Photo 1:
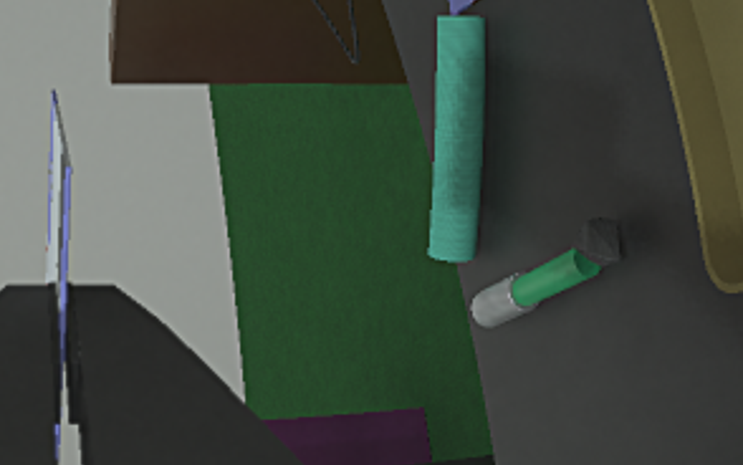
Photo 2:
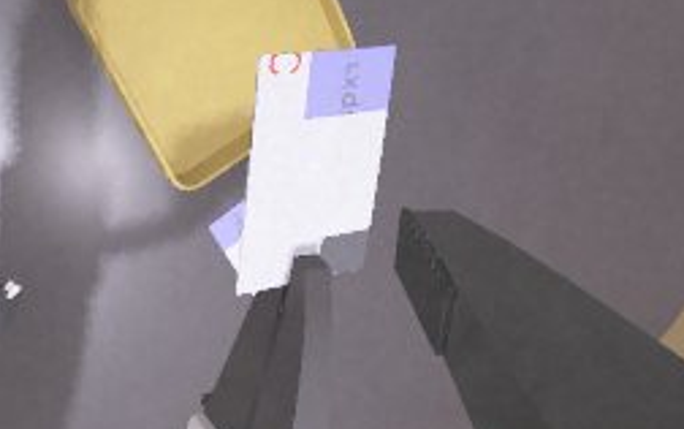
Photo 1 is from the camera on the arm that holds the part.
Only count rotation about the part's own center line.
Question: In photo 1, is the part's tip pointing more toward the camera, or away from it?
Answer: away

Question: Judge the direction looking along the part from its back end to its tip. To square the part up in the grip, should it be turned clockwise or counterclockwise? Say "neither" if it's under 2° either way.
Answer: neither
